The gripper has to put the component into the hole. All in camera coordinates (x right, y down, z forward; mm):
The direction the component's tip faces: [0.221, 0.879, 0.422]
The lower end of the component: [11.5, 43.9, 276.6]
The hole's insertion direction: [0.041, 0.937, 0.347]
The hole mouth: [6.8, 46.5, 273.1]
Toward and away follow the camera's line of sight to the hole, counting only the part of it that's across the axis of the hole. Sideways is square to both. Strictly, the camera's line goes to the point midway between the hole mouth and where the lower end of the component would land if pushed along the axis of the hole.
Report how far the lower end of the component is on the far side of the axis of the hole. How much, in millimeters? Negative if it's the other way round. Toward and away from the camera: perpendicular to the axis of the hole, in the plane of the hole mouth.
4.3
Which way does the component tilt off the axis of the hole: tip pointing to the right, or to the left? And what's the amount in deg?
10.3° right
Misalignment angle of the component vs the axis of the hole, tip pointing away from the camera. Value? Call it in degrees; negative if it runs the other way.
5.5
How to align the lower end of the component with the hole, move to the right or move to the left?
left
